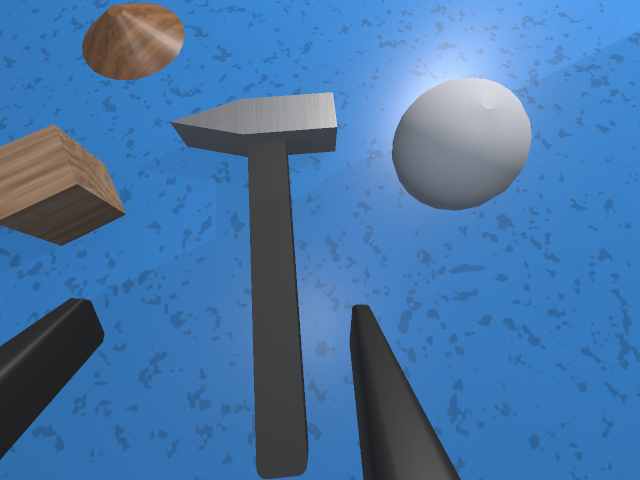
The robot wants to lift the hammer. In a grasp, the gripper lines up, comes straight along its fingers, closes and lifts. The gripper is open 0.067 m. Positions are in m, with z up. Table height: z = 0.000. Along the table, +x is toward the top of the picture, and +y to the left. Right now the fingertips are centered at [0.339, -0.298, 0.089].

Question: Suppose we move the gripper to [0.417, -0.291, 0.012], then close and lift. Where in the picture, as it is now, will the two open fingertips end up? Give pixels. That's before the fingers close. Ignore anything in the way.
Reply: [205, 186] and [320, 188]

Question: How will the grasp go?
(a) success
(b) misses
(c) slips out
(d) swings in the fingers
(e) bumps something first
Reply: a

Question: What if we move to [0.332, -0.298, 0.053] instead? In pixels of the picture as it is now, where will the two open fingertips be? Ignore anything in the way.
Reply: [160, 341] and [341, 345]

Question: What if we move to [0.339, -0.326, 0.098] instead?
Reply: [190, 316] and [471, 322]

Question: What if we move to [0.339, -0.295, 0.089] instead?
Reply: [86, 318] and [338, 323]
